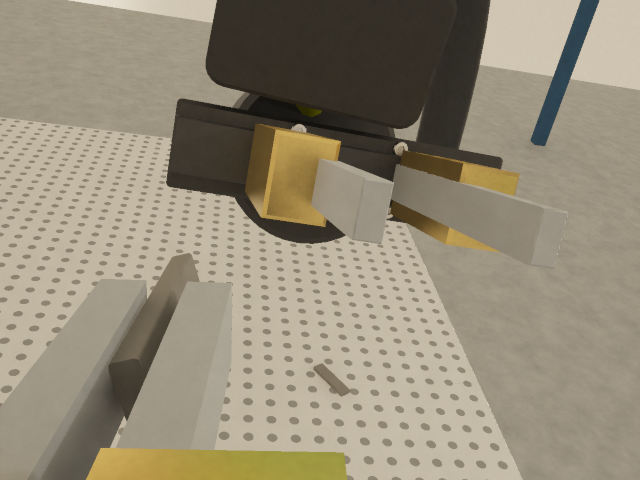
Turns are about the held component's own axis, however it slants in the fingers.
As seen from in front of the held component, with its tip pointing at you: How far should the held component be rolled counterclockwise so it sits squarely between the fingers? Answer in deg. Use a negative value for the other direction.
+15.2

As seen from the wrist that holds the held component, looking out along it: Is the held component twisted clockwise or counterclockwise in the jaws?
counterclockwise

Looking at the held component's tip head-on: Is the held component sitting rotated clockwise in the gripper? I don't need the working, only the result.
yes

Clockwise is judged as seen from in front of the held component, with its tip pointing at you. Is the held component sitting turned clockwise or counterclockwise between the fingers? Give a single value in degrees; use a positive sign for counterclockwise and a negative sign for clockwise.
-15.2
